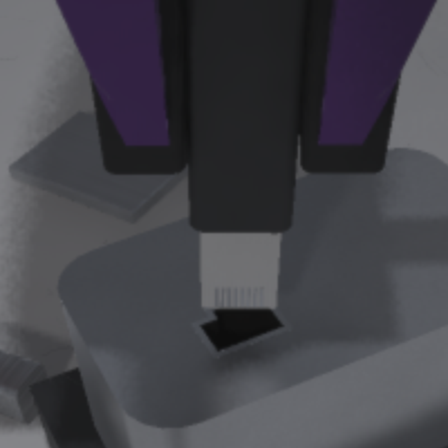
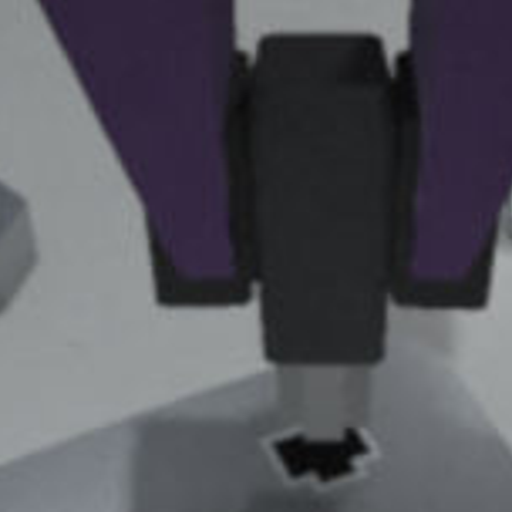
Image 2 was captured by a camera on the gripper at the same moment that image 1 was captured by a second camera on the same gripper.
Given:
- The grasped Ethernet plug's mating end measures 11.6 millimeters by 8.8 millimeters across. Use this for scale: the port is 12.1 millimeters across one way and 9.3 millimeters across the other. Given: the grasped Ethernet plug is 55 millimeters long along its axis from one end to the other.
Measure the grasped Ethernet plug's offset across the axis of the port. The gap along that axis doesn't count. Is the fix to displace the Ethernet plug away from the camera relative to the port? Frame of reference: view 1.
Yes
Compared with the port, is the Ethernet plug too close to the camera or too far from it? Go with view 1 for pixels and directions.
Too close
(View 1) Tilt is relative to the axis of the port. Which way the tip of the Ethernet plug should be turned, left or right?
It should be turned to the right.
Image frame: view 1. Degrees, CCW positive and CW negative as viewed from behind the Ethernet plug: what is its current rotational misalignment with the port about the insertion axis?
-27°
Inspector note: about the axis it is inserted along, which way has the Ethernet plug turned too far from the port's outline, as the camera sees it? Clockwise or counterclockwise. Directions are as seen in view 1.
clockwise
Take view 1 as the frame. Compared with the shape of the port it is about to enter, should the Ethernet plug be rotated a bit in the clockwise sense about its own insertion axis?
No
